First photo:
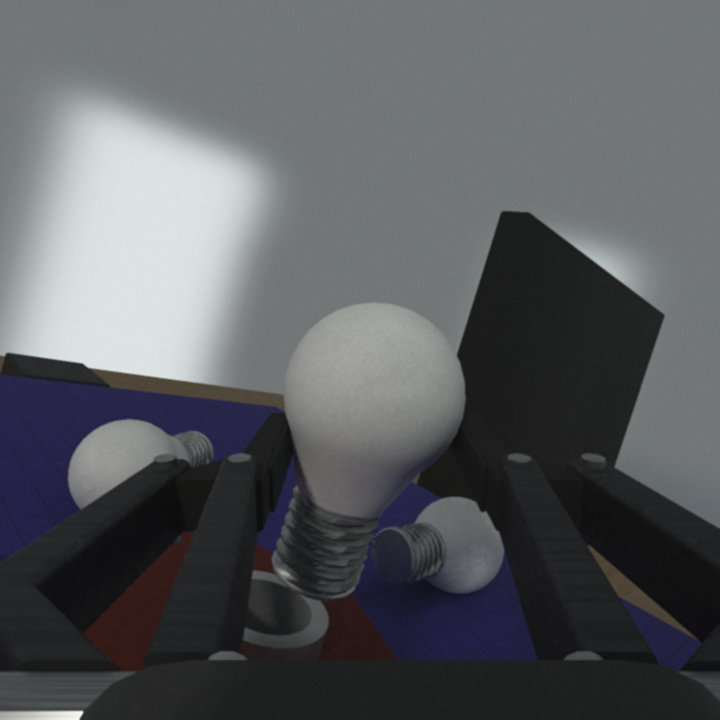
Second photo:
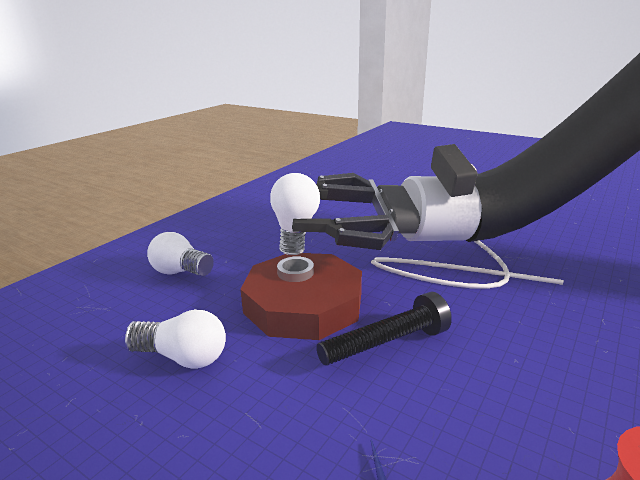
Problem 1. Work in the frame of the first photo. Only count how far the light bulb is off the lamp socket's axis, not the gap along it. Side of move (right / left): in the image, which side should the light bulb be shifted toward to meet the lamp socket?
Left

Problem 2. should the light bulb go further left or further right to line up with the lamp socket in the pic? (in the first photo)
further left

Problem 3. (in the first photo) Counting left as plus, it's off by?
-10.3 mm

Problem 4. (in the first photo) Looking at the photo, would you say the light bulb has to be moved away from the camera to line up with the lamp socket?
No

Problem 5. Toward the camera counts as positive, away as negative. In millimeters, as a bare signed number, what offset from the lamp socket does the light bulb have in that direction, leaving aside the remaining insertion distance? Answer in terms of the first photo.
-1.7

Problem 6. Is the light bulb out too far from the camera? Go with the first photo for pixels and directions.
Yes

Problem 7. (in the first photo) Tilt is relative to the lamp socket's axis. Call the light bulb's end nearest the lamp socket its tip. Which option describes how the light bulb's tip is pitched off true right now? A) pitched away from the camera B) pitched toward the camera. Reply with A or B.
A

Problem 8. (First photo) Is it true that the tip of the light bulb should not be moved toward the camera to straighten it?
No
